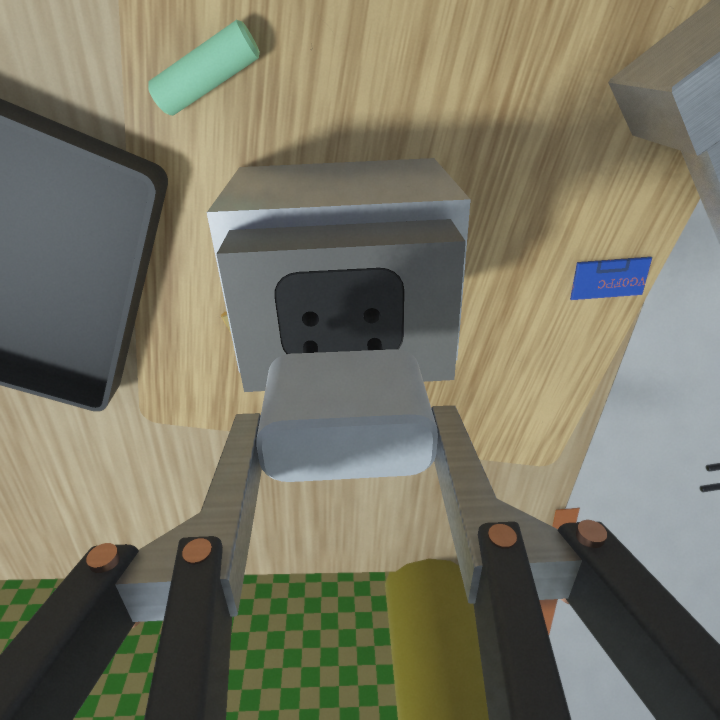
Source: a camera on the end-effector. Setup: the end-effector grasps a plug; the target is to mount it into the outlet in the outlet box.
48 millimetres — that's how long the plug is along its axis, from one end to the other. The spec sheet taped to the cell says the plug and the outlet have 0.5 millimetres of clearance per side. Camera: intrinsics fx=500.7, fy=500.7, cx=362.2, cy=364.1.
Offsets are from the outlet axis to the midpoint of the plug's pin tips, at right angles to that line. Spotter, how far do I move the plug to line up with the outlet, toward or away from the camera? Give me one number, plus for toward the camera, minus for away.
+4.2 mm

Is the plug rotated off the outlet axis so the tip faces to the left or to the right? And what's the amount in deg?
Left, 1°

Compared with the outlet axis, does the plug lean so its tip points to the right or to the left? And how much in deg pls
Left, 1°

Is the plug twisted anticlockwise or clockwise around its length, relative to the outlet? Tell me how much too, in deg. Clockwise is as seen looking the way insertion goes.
Clockwise, 1°

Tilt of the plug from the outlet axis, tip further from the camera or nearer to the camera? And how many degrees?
Further, 1°

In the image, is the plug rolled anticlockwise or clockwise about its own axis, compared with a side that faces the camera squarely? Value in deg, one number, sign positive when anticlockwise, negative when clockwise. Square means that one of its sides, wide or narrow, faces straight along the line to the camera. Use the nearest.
-1

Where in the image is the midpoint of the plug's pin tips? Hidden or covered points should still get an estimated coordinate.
x=342, y=344

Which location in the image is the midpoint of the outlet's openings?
x=341, y=317

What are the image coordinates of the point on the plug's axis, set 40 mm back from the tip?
x=347, y=430

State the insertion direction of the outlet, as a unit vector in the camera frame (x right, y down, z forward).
[-0.05, -0.54, 0.84]

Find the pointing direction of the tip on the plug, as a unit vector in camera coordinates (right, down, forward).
[-0.06, -0.53, 0.84]

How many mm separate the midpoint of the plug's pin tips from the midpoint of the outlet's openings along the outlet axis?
9.5 mm

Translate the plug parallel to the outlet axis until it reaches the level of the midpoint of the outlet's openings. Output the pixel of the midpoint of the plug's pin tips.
x=341, y=329
